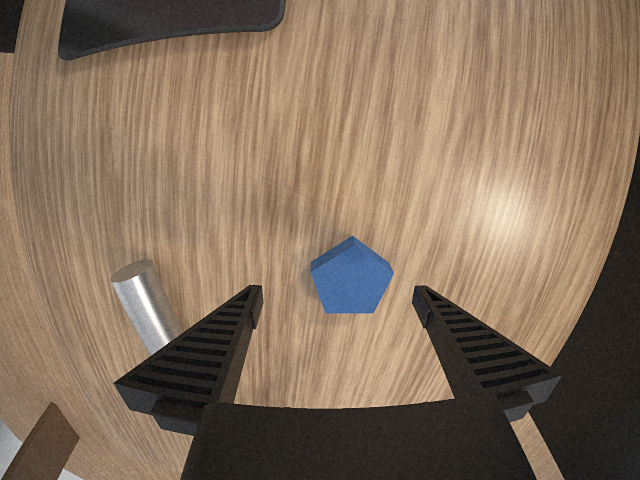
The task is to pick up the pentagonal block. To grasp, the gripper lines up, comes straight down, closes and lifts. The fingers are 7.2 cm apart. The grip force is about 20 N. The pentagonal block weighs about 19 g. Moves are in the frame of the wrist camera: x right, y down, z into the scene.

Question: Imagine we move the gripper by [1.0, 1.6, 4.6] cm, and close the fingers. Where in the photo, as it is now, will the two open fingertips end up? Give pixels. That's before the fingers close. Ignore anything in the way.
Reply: [293, 306] and [405, 305]

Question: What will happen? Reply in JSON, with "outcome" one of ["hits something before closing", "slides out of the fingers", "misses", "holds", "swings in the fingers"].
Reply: {"outcome": "holds"}
